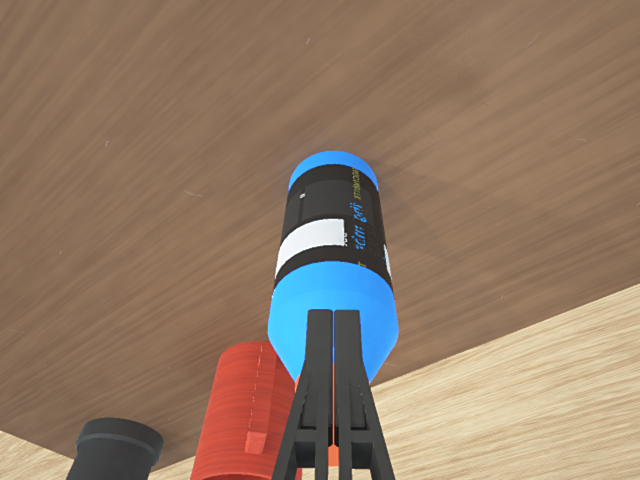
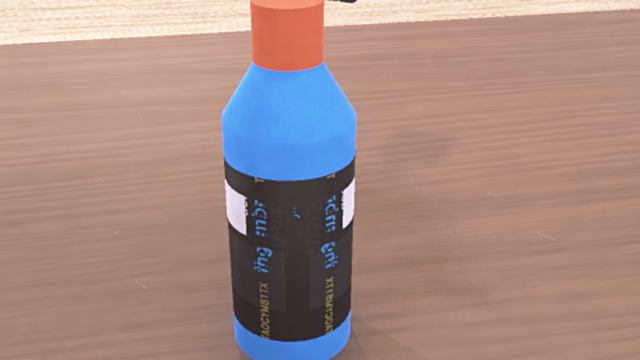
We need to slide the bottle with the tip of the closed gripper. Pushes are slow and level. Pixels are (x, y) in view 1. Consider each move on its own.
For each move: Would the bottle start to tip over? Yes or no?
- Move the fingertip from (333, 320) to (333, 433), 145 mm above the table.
Yes
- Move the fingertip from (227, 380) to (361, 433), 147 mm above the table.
Yes
